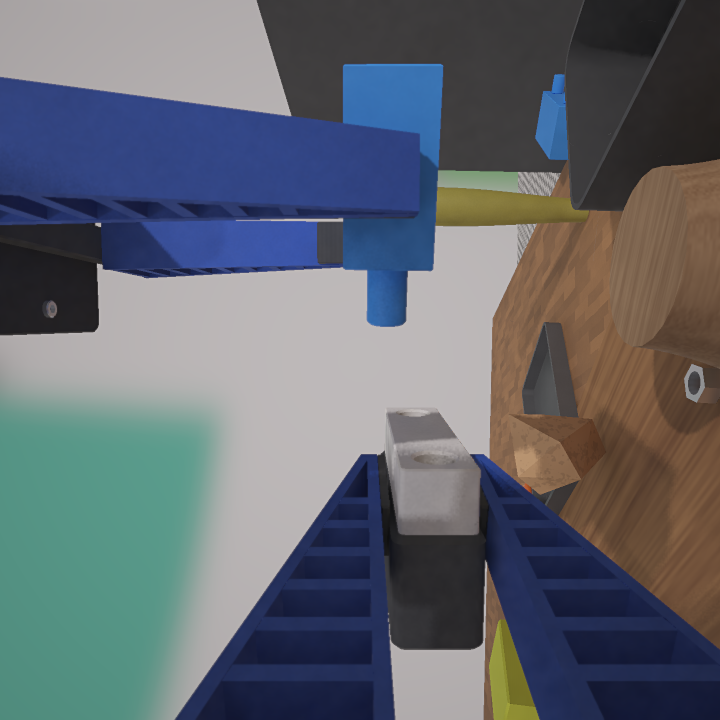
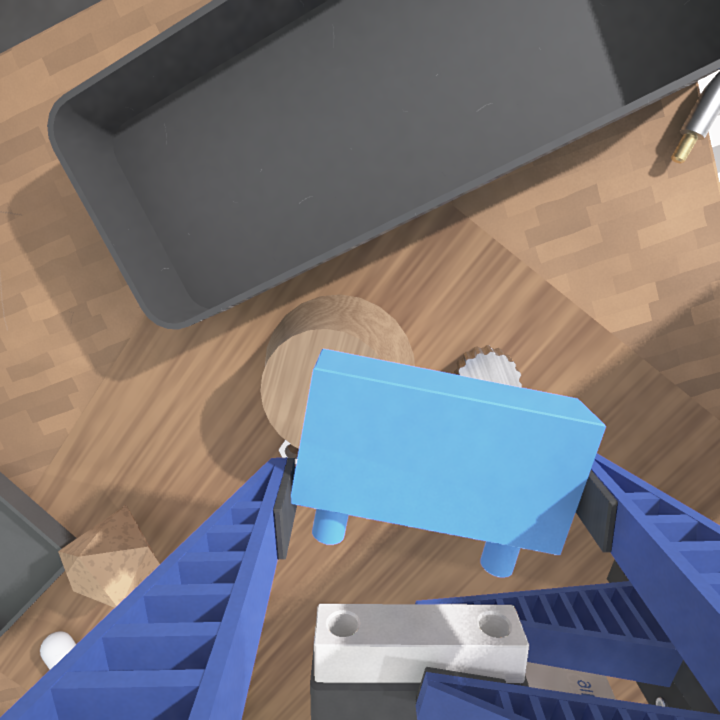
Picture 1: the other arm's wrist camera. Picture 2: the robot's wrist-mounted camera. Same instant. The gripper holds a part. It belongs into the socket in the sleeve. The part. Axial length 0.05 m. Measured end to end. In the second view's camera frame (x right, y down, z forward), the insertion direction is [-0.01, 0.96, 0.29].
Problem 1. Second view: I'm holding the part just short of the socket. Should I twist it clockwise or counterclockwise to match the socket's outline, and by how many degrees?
Counterclockwise, 2 degrees.
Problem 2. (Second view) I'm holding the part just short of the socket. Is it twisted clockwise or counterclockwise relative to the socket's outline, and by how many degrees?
Clockwise, 2 degrees.
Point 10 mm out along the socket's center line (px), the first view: [422, 394]
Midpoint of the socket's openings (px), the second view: [418, 623]
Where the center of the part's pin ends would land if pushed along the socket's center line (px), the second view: [407, 649]
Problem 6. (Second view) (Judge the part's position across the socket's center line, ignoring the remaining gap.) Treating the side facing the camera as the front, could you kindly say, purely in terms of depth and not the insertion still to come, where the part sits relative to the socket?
In front of it
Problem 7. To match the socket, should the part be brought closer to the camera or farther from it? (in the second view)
Farther
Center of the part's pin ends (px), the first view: [385, 304]
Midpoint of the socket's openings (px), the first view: [422, 431]
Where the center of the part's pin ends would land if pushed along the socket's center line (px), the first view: [385, 427]
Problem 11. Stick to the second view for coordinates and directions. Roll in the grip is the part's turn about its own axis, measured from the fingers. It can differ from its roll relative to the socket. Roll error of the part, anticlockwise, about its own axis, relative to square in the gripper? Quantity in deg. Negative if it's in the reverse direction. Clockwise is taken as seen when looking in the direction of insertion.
-2
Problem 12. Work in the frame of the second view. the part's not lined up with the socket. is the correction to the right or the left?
to the right
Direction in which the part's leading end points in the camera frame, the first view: [-0.01, 0.96, 0.29]
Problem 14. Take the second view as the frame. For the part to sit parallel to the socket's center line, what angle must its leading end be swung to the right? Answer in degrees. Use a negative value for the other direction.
10
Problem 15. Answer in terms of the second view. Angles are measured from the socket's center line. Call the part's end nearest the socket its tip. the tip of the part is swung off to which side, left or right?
left
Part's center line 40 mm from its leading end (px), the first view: [389, 144]
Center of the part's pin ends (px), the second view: [411, 551]
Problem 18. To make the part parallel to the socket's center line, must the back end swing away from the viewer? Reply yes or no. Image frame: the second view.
No
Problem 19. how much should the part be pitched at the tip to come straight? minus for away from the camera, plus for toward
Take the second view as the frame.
-2°
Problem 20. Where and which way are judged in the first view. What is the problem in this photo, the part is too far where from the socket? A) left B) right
A
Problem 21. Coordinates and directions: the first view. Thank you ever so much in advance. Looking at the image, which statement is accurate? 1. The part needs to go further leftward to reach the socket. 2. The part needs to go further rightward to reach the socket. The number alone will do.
2
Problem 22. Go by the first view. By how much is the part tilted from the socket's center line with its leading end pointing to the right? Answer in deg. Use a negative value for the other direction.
-1
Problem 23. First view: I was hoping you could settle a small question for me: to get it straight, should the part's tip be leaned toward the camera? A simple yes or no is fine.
Yes
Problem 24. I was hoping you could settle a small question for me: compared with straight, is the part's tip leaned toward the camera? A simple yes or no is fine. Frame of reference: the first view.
No
